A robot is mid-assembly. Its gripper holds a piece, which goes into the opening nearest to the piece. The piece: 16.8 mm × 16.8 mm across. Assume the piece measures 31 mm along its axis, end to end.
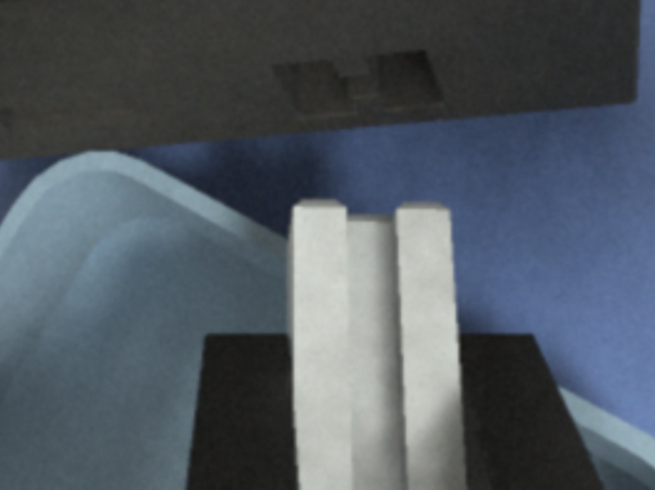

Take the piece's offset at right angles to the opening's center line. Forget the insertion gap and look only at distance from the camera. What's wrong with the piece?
Too close to the camera.

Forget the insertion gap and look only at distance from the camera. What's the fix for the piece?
Move it away from the camera.

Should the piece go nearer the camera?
No
